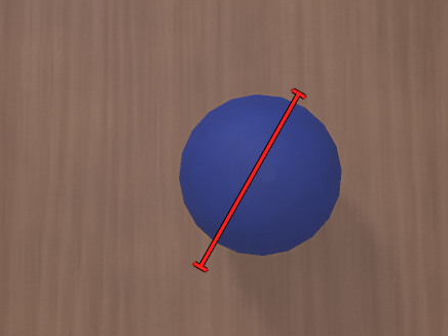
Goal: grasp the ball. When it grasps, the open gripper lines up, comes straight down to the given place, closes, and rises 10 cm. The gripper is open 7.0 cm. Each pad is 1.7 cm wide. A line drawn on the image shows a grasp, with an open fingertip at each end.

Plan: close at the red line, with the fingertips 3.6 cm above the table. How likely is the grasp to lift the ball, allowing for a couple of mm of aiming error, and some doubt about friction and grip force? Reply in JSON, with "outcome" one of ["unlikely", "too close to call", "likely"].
{"outcome": "likely"}
